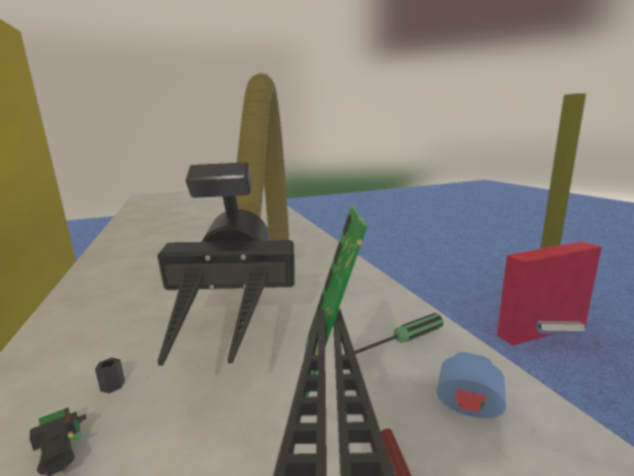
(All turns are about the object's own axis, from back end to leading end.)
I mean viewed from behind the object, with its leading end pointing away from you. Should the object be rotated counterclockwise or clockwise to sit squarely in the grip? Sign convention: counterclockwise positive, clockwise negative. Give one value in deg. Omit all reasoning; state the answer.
+19.3
